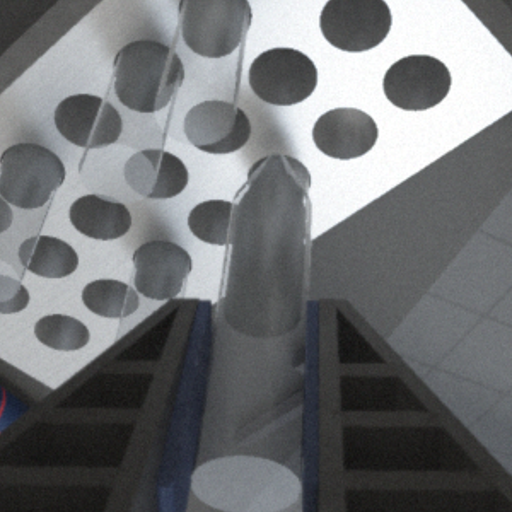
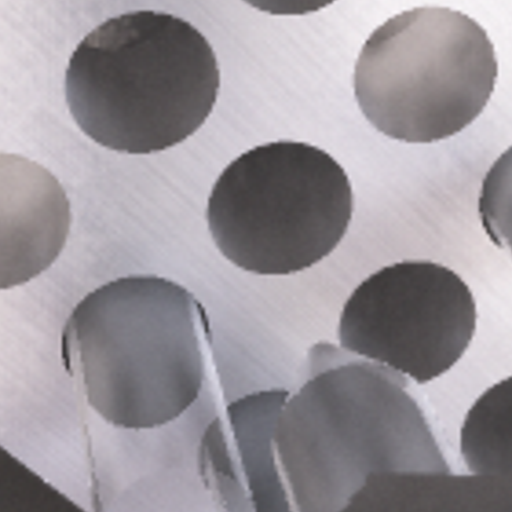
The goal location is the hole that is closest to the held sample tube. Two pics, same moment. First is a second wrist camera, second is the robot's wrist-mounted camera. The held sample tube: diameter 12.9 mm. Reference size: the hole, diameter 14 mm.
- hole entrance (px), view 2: (280, 208)
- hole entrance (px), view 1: (283, 77)

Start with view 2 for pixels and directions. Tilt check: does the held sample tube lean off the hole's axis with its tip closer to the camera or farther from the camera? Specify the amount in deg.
2° closer
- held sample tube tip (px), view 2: (321, 359)
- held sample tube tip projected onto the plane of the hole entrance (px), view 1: (282, 71)
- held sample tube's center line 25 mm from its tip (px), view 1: (266, 270)
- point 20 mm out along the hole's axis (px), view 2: (319, 308)
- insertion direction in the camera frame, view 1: [0.01, -0.58, 0.81]
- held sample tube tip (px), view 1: (276, 160)
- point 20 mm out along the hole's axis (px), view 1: (279, 137)
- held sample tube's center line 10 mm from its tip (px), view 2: (349, 424)
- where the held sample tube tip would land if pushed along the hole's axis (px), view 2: (266, 211)

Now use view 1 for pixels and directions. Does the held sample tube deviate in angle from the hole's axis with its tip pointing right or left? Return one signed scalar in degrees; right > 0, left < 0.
1
